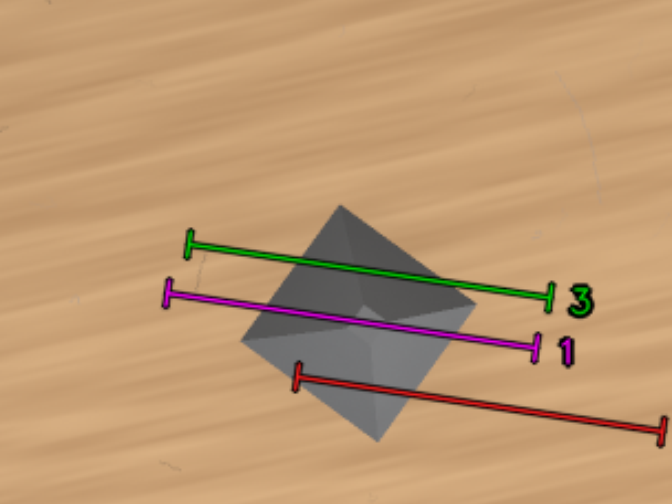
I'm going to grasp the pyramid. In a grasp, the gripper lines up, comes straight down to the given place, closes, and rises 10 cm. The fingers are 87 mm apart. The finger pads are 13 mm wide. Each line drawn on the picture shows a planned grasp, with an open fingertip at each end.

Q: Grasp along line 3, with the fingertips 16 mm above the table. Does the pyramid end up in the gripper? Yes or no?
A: No
